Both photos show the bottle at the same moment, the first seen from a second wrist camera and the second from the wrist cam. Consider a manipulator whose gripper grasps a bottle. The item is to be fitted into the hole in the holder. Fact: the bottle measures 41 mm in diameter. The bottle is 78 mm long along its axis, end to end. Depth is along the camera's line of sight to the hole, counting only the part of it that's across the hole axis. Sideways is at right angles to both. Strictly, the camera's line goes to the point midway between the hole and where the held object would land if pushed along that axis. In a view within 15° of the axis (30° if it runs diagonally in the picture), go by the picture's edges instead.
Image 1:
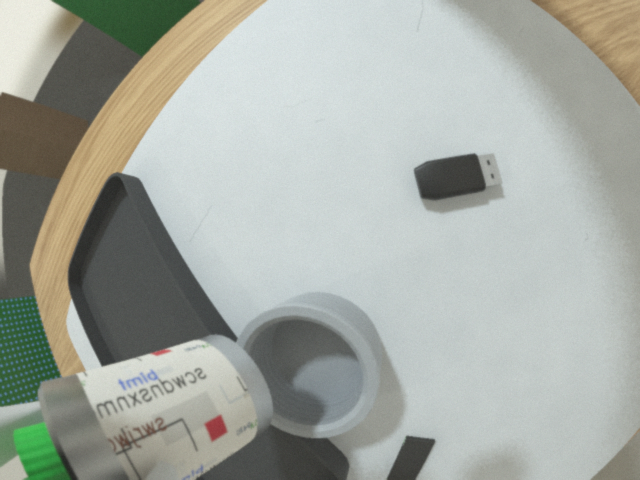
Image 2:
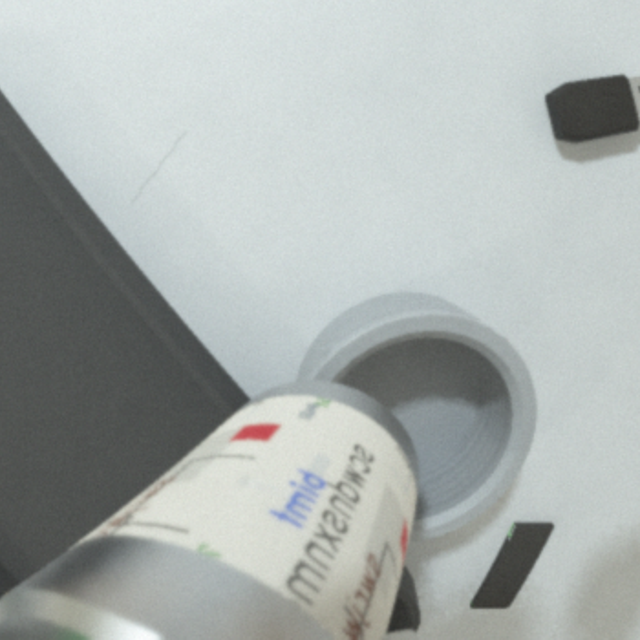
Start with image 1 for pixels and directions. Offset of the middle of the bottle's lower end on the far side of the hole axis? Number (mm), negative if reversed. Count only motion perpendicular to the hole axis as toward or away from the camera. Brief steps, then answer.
Image 1: leading end at x=234, y=384, hole at x=300, y=379
Image 2: leading end at x=319, y=469, hole at x=418, y=441
Let g be the gap along the axis, d the offset away from image 1's camera, and s the offset to the right in image 1
s ≈ -16.4 mm
In image 1 it looks 16.9 mm out along the axis: 0.55 g + 0.82 d + 0.12 s = 16.9
In image 2 it looks -20.5 mm across the axis (right is positive): -0.93 d + 0.37 s = -20.5
Solving: g = 11.2 mm, d = 15.5 mm
So: 15.5
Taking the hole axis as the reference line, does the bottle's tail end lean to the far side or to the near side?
Far side
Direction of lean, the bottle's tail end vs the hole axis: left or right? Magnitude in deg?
10° left
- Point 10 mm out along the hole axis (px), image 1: x=290, y=391
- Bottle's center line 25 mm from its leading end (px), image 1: x=179, y=411
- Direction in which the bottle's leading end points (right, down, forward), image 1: [0.48, -0.04, 0.88]
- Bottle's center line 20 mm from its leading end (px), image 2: x=286, y=525
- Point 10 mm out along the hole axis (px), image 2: x=427, y=461
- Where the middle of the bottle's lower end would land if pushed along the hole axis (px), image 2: x=319, y=446
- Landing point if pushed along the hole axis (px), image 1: x=247, y=373
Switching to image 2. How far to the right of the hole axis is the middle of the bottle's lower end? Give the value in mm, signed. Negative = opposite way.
-22.0
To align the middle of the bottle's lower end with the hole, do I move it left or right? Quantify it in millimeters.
22.0 mm right
